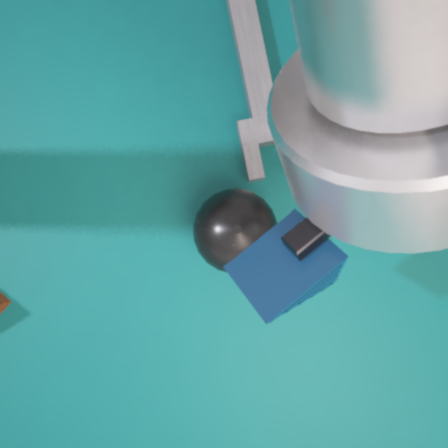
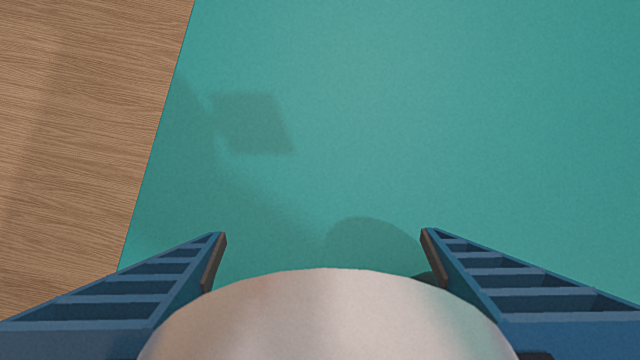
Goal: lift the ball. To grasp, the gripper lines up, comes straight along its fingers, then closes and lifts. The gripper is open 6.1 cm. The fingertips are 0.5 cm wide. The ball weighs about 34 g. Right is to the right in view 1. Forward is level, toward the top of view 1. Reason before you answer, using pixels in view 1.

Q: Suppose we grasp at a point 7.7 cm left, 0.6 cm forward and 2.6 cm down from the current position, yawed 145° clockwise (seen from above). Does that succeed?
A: Open fingertips: (197, 278) and (229, 164)
Their height above the table: 4.0 cm
Way in: clear.
The fingers overlap it by 1.0 cm from their tips.
They meet a corner or a slope.
That's too steep for friction to hold.
Answer: No
